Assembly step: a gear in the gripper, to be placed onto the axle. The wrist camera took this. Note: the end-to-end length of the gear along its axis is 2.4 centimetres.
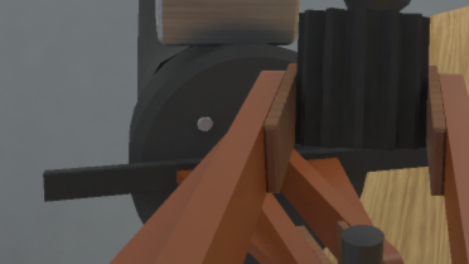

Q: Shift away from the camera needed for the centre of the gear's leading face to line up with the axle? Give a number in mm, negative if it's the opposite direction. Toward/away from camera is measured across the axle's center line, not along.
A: -5
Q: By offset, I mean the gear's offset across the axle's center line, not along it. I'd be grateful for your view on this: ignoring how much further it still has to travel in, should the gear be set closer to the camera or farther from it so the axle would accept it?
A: closer
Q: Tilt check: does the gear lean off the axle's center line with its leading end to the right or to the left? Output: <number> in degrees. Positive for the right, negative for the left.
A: +1
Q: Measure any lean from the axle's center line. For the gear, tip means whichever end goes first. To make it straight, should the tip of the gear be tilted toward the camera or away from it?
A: The tip should be tilted 19° away from the camera.
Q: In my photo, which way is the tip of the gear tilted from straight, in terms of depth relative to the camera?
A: Toward the camera
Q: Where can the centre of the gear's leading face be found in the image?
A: x=360, y=145
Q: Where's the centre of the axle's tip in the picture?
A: x=363, y=235
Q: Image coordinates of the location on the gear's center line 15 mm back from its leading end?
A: x=363, y=63
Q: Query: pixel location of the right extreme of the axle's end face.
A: x=384, y=236
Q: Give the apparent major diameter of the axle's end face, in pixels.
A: 42
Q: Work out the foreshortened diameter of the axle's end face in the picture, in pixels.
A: 22
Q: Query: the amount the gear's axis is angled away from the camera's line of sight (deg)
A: 86
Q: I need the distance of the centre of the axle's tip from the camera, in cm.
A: 13.6 cm
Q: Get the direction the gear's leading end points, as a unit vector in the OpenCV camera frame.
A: [-0.03, 1.00, -0.04]
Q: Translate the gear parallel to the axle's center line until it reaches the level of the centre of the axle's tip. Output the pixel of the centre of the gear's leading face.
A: x=357, y=222
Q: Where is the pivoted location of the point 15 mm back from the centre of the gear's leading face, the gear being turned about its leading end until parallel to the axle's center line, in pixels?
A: x=363, y=66
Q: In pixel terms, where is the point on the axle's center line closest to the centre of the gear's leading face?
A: x=366, y=155
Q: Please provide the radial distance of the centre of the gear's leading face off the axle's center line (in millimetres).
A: 5
